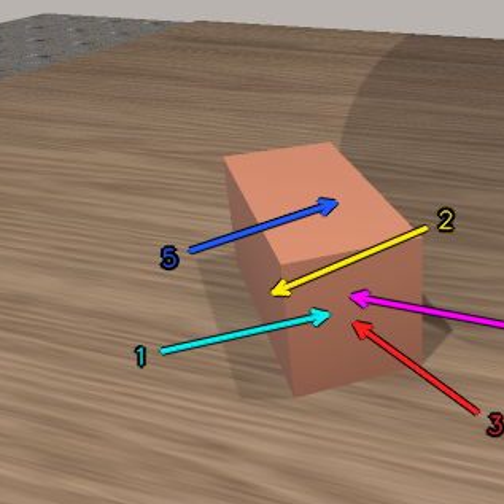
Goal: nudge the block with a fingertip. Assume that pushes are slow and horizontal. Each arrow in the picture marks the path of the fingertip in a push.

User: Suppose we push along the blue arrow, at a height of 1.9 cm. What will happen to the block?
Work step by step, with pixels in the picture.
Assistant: The push goes from [190, 250] to [333, 203].
In the picture, it goes mostly right.
The center of mass is at [314, 252]. Projected to the push's height, it's at [315, 259].
The push's line passes above the center of mass.
Pushing right, above the center of mass, turns it clockwise.
Answer: It slides, and turns clockwise by about 50° (seen from above).
